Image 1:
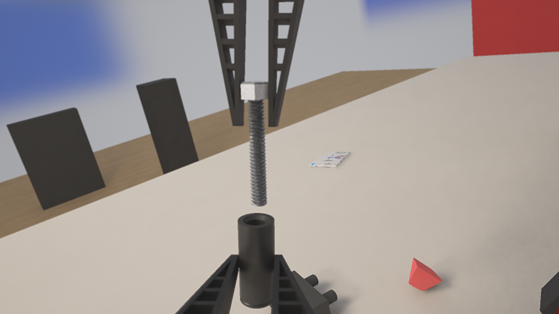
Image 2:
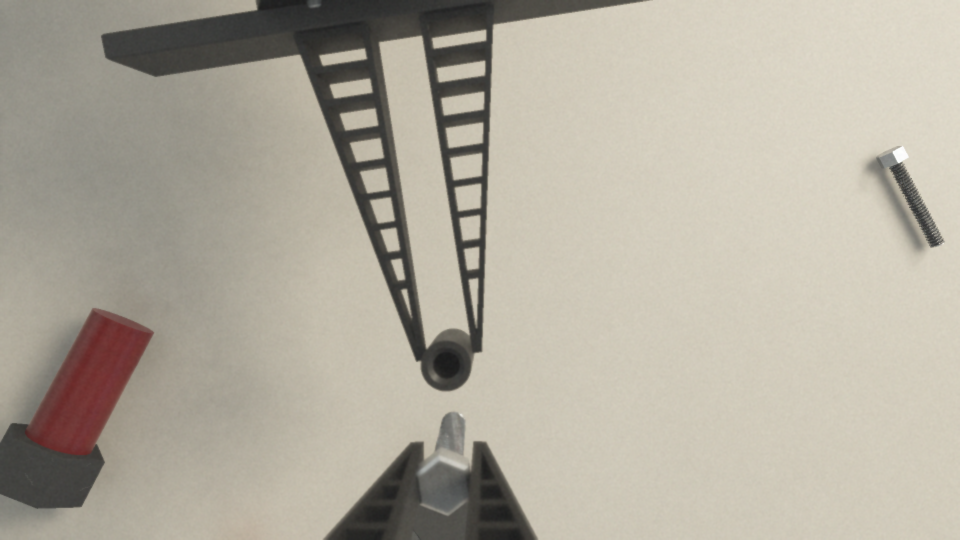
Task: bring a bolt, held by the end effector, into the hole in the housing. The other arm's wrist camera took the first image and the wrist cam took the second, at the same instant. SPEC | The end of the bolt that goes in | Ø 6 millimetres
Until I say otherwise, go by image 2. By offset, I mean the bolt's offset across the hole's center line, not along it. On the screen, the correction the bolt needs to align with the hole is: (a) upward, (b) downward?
(a) upward
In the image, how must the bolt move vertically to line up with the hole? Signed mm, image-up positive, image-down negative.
+13.6 mm
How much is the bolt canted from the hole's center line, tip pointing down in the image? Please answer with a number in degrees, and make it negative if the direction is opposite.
-0.9
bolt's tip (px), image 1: (259, 204)
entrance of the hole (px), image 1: (256, 219)
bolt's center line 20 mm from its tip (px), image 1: (257, 150)
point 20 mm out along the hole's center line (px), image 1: (255, 161)
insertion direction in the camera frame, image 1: [0.00, 0.97, 0.25]
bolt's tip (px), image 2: (453, 423)
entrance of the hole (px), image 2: (446, 366)
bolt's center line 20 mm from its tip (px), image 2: (449, 447)
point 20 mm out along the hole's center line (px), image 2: (439, 380)
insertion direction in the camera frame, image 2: [0.01, -0.01, 1.00]
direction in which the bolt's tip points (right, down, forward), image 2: [-0.01, -0.03, 1.00]
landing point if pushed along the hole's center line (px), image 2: (453, 423)
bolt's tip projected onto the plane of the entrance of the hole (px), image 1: (259, 204)
